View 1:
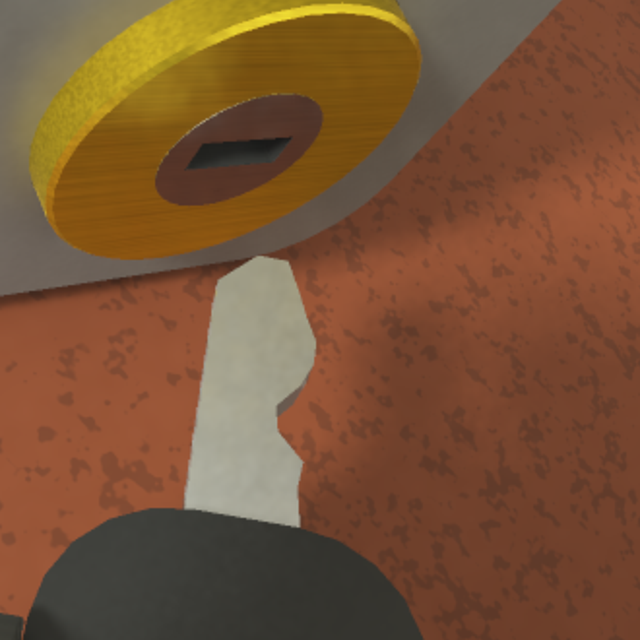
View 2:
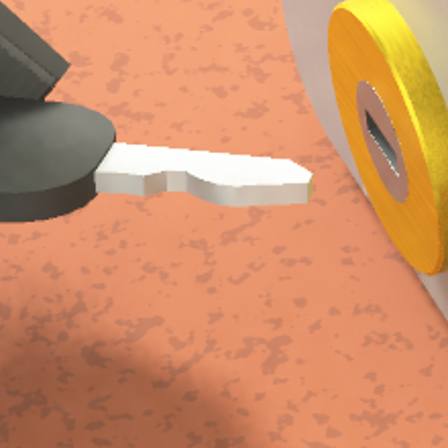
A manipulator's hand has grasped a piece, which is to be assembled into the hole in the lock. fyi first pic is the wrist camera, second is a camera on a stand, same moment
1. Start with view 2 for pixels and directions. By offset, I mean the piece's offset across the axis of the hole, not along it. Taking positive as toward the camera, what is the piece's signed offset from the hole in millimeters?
-1.7 mm
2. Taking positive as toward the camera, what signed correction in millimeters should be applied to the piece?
+1.7 mm
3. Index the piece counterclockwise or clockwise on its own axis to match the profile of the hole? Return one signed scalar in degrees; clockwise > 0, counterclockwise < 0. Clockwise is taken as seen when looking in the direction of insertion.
17
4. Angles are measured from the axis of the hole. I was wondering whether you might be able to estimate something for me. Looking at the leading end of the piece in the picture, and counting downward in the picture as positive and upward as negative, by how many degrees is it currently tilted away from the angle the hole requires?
+24°
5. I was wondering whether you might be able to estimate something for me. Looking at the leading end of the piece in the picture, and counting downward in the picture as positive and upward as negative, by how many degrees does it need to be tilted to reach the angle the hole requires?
-24°
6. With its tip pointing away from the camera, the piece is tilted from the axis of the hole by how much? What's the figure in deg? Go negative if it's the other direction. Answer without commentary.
-25
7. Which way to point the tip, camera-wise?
Away from the camera.
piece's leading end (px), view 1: (270, 268)
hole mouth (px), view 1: (239, 152)
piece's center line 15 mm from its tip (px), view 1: (251, 440)
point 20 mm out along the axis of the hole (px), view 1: (354, 389)
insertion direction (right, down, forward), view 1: [-0.39, -0.87, 0.29]
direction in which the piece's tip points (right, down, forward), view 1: [0.11, -0.81, 0.58]
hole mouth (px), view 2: (382, 141)
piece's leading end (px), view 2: (310, 188)
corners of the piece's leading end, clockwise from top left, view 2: (312, 173), (312, 194), (307, 203), (307, 182)
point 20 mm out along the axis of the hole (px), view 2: (201, 201)
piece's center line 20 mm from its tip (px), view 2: (120, 169)
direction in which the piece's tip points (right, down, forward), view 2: [0.99, 0.10, -0.03]
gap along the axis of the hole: 8.5 mm
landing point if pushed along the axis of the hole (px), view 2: (385, 163)
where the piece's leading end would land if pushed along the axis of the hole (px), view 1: (225, 175)
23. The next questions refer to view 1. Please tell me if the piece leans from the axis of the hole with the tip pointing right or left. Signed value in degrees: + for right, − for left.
23
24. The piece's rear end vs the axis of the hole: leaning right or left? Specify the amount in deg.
23° left
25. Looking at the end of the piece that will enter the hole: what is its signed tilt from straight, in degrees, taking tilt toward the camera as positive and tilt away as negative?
-25°
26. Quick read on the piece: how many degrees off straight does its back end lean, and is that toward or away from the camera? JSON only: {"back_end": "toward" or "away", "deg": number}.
{"back_end": "toward", "deg": 25}
